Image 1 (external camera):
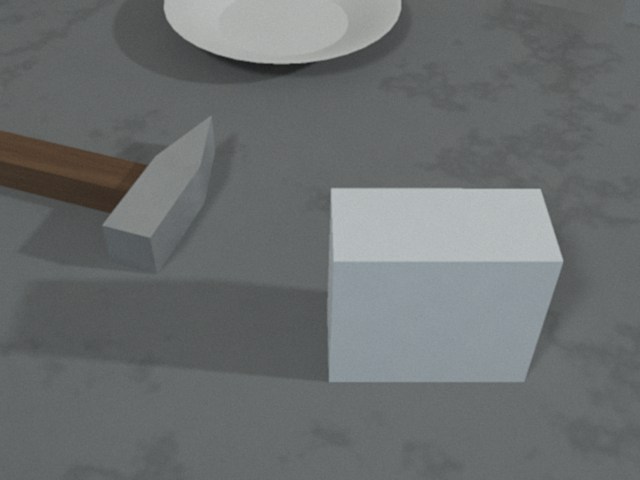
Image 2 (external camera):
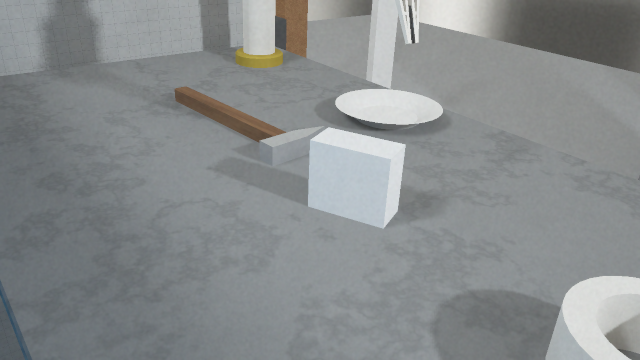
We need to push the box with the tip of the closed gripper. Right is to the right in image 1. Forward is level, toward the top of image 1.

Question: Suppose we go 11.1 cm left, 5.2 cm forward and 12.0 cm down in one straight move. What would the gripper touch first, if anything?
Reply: Nothing
